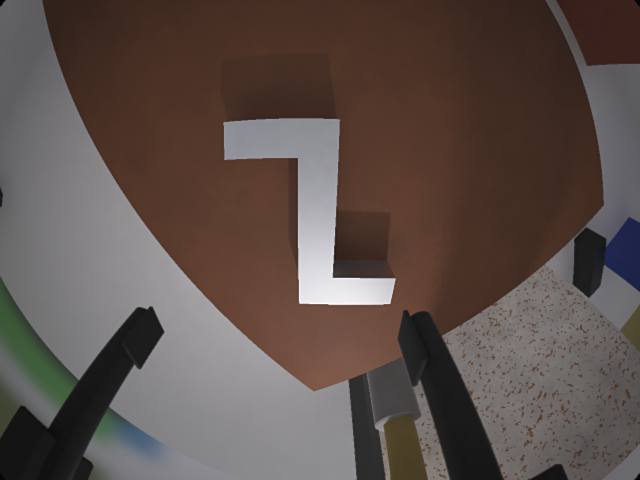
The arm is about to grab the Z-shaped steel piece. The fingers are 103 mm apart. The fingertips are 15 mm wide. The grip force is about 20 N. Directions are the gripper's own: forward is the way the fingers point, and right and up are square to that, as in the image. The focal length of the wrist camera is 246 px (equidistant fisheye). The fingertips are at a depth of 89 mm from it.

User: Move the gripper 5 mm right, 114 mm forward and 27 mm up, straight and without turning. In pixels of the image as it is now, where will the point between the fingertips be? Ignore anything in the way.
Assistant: [299, 193]

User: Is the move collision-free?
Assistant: Yes

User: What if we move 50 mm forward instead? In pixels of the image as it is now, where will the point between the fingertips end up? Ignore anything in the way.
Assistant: [283, 266]

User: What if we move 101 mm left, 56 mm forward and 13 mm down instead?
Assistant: [152, 277]
